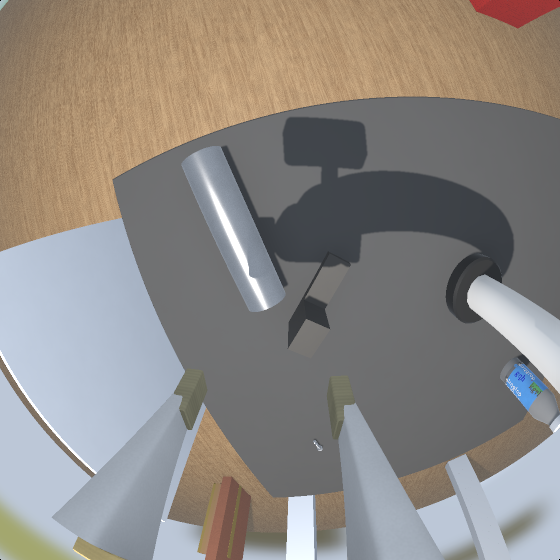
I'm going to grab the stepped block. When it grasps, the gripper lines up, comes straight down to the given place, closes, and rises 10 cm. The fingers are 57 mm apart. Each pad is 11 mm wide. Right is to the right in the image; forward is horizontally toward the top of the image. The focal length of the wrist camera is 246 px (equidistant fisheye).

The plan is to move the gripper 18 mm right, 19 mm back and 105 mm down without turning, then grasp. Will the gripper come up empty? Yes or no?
Yes
